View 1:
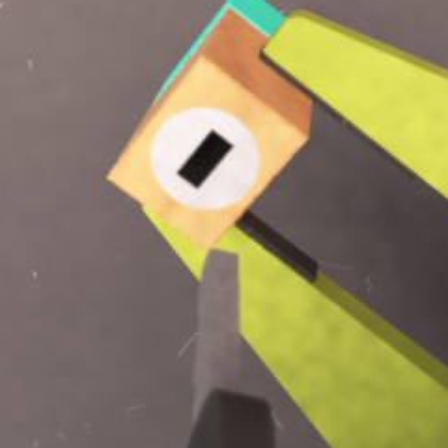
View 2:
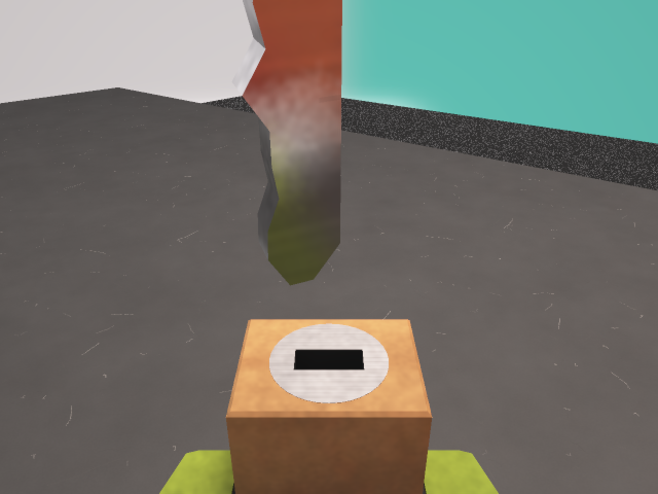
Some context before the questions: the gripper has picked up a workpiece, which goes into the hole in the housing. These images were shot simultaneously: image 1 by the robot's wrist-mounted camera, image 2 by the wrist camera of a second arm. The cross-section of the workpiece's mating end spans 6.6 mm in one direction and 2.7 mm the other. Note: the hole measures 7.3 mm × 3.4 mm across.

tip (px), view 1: (217, 261)
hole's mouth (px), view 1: (204, 159)
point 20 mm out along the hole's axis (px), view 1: (177, 232)
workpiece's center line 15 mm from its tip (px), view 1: (215, 351)
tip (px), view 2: (296, 272)
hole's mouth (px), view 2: (328, 359)
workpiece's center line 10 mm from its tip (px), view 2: (290, 163)
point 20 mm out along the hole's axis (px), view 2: (328, 181)
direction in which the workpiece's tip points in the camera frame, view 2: [0.01, 0.81, 0.59]
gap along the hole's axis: 14 mm
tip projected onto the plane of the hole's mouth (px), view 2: (300, 401)
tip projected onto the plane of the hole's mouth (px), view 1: (232, 206)
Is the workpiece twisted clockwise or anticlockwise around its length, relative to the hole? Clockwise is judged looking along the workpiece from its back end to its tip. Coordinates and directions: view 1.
anticlockwise
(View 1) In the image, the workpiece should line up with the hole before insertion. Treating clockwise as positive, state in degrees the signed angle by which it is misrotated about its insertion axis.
-22°
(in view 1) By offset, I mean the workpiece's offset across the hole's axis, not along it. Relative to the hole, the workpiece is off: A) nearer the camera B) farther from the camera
B
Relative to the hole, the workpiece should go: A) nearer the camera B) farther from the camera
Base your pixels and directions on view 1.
A
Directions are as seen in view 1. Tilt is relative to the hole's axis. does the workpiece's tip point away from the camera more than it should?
no
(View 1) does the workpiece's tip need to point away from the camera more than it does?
yes
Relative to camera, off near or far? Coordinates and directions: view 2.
Near
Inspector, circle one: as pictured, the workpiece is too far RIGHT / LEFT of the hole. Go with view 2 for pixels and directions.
Left
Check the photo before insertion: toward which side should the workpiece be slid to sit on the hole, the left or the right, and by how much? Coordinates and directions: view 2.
The right, 3 mm
